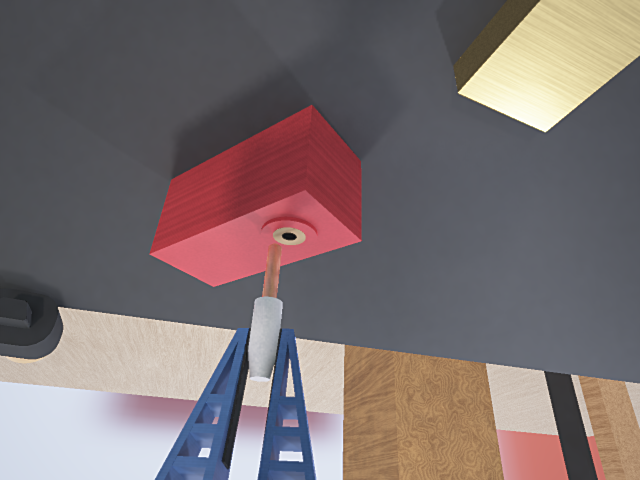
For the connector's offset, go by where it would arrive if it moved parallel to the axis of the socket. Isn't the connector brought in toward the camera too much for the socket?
No
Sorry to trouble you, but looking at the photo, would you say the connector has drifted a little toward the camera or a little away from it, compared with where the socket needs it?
away
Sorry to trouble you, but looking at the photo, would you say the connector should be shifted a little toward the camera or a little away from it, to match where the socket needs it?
toward
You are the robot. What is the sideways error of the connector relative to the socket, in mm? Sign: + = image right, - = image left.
-4 mm
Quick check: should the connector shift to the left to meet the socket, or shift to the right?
It should shift to the right.
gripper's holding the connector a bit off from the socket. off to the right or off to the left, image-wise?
to the left
